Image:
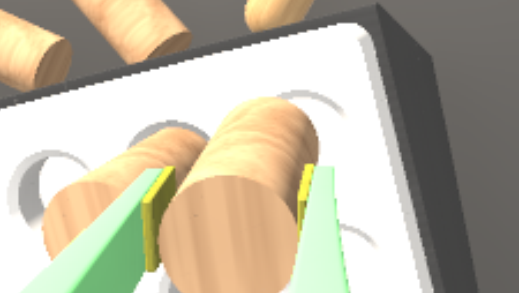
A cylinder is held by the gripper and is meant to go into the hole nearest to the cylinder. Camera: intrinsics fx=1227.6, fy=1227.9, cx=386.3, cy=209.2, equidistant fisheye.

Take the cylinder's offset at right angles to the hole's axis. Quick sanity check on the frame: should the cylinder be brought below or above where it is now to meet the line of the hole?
Below
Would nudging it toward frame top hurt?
Yes
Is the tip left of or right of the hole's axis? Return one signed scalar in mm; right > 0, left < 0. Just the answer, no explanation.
-1.4
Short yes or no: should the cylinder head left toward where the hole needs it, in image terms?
No
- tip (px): [267, 148]
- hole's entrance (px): [301, 146]
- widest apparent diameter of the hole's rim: 96 px
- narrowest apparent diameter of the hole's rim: 92 px
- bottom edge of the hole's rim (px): [302, 193]
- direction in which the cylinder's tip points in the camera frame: [-0.01, -0.26, 0.97]
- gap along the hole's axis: 26.4 mm
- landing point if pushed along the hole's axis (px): [295, 124]
